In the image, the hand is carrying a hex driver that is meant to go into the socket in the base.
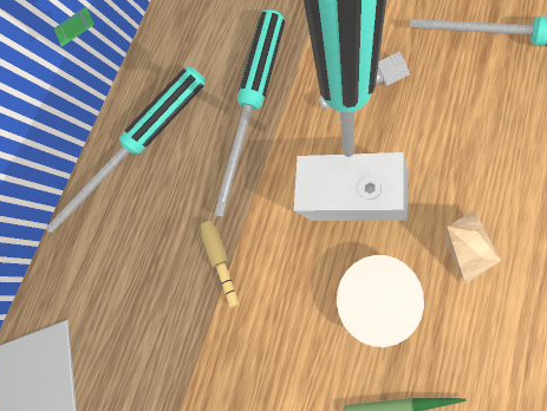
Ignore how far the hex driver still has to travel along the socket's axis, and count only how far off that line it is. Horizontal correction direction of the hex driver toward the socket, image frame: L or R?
R
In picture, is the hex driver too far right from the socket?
No
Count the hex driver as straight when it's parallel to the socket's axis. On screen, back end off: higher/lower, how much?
Lower, 3°
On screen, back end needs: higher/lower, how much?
Higher, 3°
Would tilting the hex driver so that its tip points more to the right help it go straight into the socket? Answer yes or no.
yes
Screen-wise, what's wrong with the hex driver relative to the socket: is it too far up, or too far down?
It's too far up on the screen.
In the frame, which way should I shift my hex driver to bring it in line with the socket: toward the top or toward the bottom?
bottom
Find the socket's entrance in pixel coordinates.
x=369, y=187
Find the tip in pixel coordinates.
x=348, y=152
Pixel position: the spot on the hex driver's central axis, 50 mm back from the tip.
x=347, y=122
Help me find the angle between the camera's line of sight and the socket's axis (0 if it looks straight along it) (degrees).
16 degrees
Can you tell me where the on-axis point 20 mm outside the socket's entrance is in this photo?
x=364, y=179
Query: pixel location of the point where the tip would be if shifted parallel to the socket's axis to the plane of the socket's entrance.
x=354, y=162
